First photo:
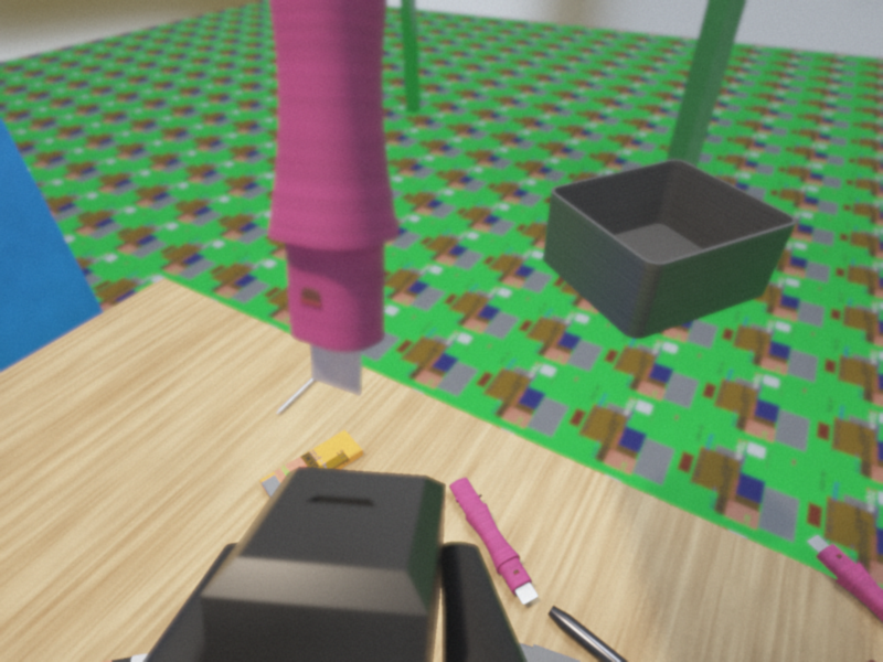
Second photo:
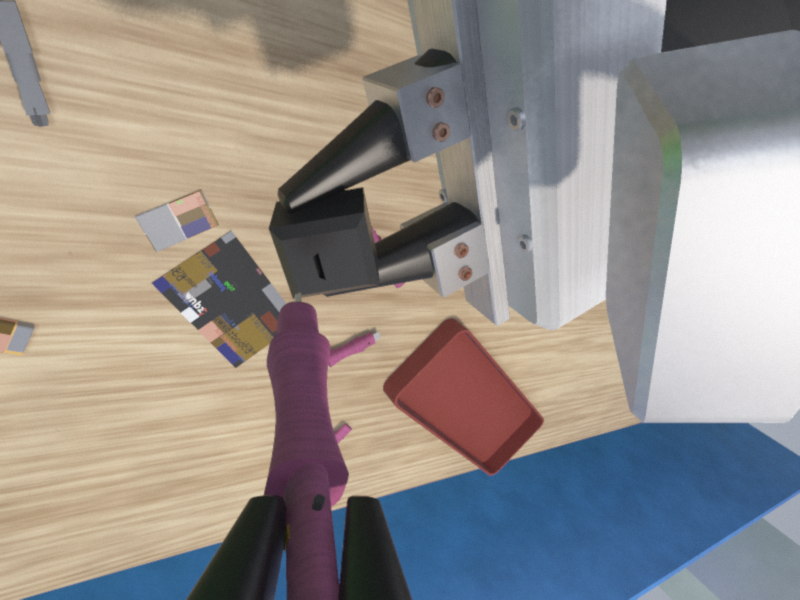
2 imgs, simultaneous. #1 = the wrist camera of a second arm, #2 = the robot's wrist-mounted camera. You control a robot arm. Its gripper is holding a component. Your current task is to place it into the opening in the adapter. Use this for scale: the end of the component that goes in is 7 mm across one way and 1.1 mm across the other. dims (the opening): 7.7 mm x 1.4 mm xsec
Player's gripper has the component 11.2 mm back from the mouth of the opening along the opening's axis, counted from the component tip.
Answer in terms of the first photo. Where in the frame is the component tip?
(338, 385)
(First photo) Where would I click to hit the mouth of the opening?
(342, 500)
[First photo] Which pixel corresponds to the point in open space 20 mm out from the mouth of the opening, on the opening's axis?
(340, 319)
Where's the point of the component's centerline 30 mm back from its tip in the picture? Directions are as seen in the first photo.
(331, 92)
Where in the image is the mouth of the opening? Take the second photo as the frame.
(319, 267)
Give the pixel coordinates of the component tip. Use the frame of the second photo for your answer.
(295, 304)
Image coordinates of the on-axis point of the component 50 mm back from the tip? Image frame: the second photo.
(308, 513)
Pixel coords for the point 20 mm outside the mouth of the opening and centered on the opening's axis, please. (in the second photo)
(313, 321)
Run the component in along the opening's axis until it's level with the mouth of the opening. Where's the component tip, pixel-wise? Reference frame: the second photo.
(299, 276)
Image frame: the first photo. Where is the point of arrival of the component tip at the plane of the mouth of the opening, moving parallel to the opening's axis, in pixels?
(340, 476)
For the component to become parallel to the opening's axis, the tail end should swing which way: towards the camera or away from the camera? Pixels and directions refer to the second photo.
away
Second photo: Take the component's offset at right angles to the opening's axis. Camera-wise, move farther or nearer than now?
Nearer
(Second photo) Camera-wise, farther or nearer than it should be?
Farther
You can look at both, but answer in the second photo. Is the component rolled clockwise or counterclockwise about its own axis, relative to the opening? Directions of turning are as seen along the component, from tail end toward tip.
clockwise
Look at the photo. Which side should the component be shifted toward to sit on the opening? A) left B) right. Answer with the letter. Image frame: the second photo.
B
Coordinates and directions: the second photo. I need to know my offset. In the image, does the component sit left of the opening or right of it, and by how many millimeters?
Left of it, 4.1 mm
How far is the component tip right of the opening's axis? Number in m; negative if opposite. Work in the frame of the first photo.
-0.0002
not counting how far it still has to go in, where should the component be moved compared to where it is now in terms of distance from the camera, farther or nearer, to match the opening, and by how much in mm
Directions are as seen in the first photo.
nearer, 5.2 mm
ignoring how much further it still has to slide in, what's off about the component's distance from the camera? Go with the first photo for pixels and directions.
it's too far
